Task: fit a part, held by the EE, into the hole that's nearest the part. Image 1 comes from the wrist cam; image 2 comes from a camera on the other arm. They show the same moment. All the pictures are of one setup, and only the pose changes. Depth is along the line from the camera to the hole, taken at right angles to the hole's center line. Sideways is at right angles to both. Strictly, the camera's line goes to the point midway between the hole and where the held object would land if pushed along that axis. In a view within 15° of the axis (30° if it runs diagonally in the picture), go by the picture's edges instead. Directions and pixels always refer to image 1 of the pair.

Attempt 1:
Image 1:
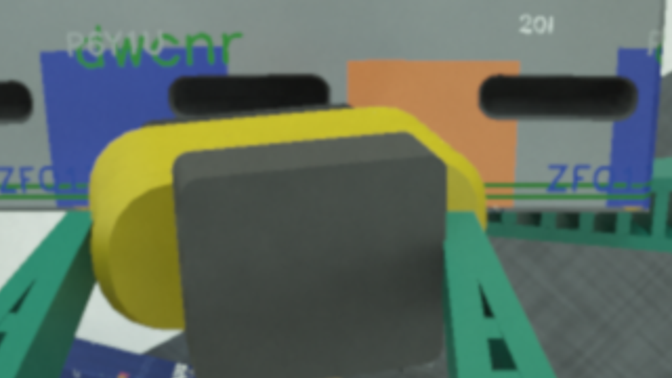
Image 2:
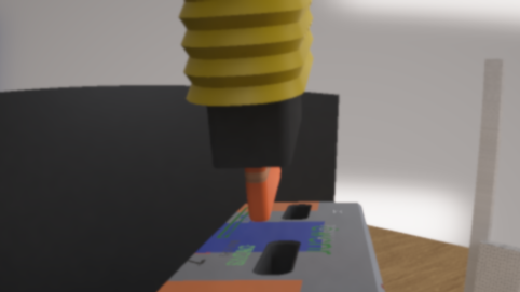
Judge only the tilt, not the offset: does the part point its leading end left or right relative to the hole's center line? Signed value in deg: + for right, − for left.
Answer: -15
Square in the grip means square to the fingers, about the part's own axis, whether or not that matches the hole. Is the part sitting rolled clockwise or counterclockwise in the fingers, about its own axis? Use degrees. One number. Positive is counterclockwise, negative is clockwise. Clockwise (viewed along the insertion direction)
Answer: 0
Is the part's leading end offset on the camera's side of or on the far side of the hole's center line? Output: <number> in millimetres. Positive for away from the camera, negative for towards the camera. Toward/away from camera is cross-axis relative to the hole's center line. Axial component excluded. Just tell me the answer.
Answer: 2

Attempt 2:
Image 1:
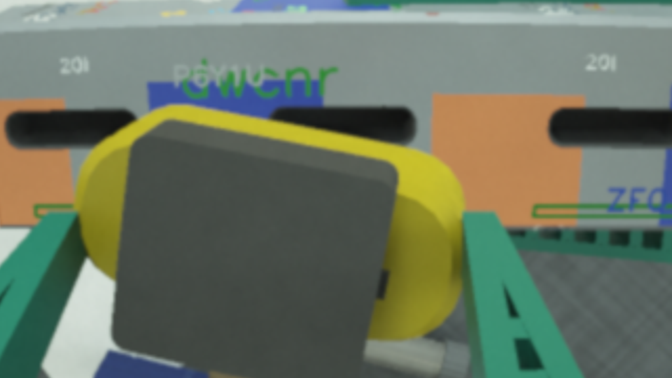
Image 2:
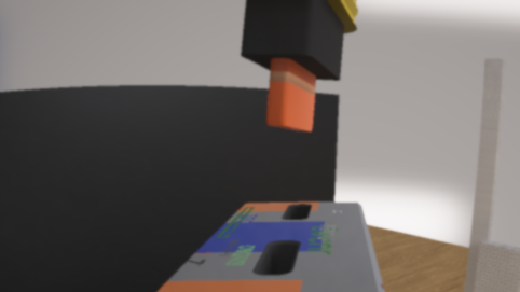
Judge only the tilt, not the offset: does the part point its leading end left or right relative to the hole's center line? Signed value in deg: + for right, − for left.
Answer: 5
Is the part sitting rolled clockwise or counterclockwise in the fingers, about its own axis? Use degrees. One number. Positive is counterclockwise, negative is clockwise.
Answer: -11
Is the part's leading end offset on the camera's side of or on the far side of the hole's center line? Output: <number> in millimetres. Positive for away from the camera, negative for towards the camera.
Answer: -3
